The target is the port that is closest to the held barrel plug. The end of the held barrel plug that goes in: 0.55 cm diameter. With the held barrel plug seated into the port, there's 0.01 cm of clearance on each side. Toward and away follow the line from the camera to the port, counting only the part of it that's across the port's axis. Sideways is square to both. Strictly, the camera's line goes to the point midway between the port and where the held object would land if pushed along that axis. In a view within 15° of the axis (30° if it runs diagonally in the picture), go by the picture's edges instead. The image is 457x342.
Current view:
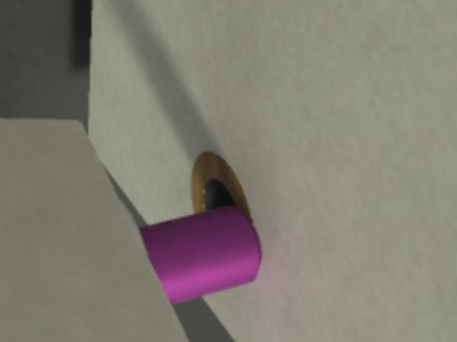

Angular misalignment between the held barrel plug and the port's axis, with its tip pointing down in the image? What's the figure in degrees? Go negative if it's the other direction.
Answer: 0
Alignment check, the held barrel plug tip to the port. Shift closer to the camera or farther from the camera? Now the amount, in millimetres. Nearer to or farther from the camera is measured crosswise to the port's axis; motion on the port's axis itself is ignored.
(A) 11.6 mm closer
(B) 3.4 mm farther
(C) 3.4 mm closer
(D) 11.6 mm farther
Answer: B
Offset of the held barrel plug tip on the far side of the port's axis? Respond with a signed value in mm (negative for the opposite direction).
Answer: -3.4
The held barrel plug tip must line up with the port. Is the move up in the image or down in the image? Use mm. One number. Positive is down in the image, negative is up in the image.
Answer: -2.2
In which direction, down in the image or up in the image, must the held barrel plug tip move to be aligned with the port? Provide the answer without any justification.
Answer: up
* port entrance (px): (221, 215)
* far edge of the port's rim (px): (207, 219)
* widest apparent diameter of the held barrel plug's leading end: 55 px
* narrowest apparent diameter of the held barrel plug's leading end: 23 px
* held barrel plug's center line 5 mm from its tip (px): (192, 255)
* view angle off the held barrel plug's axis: 62°
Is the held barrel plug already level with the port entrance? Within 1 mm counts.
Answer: yes
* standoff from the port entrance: 0.1 mm
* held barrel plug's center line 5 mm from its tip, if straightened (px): (192, 255)
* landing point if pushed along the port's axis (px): (249, 240)
